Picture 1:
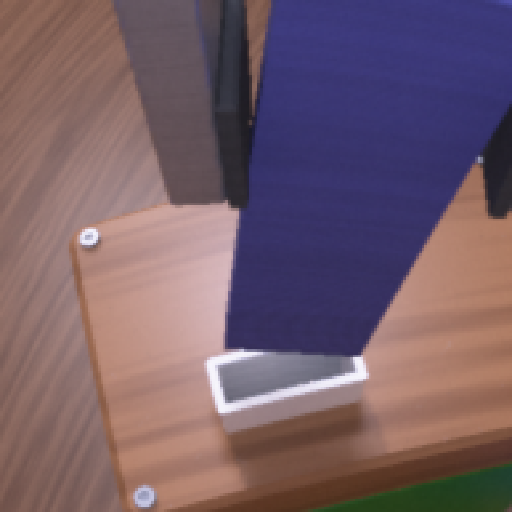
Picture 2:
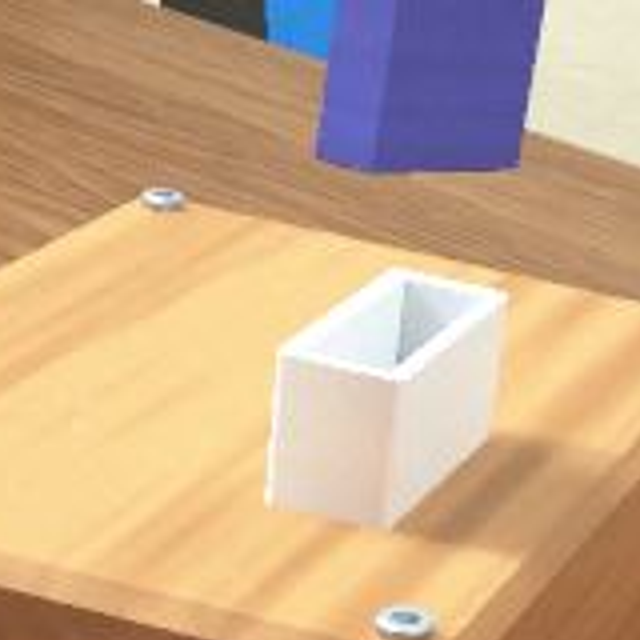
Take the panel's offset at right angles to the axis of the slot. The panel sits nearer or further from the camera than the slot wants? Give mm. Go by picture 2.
Further, 1.2 mm.
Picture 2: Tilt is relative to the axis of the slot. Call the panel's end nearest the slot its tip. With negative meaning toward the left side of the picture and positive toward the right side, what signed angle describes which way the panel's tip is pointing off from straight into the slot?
-3°
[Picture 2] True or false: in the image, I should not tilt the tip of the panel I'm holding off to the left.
True
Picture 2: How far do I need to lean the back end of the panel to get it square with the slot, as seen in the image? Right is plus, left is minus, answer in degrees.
-3°
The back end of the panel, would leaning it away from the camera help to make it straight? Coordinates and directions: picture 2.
No
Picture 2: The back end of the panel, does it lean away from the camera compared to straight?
Yes
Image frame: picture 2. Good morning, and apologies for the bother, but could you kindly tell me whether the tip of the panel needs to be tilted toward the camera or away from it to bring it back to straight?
Away
